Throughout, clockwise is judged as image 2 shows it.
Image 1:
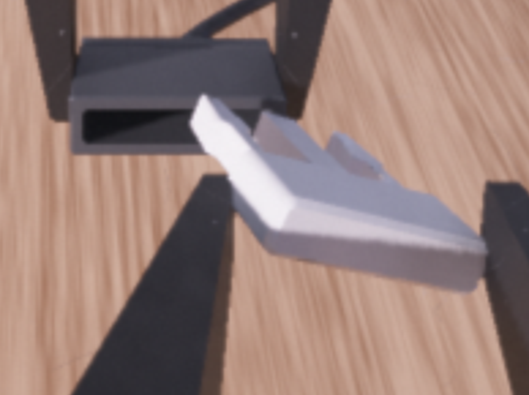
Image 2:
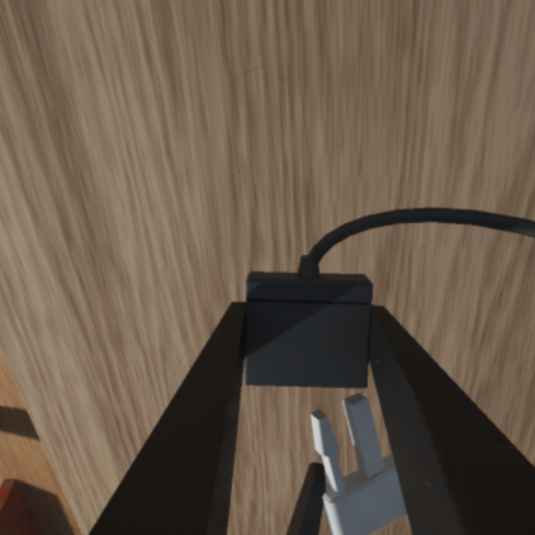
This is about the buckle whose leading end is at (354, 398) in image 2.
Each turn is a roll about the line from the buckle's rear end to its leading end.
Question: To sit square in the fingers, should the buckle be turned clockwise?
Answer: yes

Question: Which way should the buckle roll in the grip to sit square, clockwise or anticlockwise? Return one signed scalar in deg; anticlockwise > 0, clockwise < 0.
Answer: -23
